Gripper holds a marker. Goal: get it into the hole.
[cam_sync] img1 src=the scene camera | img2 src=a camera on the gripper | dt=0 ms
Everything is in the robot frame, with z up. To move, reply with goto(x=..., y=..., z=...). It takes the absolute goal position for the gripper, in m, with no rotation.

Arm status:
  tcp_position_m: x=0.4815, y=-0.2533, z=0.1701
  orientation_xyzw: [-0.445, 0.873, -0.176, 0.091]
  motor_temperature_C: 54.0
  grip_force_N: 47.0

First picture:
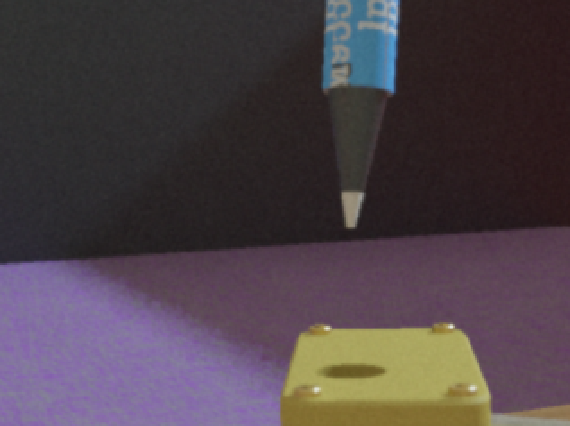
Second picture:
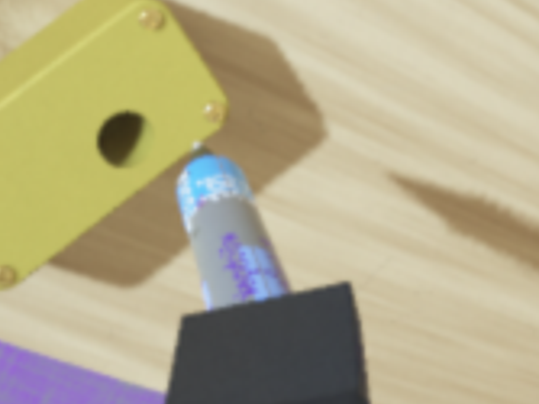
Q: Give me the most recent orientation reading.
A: [-0.445, 0.873, -0.176, 0.091]

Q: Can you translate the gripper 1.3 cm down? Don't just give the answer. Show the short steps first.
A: Now at x=0.4815, y=-0.2533, z=0.1701
Move by x=0.0000, y=0.0000, z=-0.0130
x: 0.4815 + 0.0000 = 0.4815
y: -0.2533 + 0.0000 = -0.2533
z: 0.1701 - 0.0130 = 0.1571
So: goto(x=0.4815, y=-0.2533, z=0.1571)
